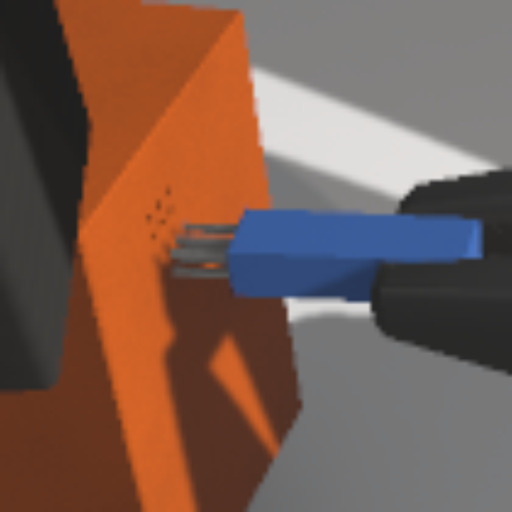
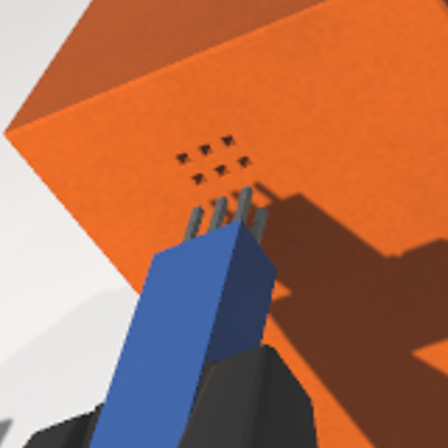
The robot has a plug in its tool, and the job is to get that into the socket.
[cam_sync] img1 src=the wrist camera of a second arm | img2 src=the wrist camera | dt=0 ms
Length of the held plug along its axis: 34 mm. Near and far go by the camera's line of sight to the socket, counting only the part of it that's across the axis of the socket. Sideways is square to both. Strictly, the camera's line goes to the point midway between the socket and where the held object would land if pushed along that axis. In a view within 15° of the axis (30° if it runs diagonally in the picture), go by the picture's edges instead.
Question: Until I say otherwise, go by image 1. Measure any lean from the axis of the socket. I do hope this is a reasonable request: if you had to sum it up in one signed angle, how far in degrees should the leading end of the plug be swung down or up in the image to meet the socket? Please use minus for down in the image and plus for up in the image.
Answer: +5.6°

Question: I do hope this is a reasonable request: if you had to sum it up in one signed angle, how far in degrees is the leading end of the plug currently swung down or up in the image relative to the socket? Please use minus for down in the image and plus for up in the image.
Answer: -5.6°

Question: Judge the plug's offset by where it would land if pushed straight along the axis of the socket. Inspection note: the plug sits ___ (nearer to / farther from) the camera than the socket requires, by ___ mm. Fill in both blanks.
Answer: Farther from, 2 mm

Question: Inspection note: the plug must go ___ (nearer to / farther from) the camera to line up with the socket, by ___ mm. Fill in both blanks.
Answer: Nearer to, 2 mm

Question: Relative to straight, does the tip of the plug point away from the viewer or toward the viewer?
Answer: toward

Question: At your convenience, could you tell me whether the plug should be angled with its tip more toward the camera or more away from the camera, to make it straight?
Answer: Away

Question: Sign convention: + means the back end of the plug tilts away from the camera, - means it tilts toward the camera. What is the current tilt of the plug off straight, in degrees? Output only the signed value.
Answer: +6.4

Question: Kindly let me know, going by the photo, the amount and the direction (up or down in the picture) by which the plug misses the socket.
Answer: Down, 4 mm

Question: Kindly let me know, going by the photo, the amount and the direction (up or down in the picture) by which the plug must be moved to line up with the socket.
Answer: Up, 4 mm

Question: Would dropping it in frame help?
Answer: No
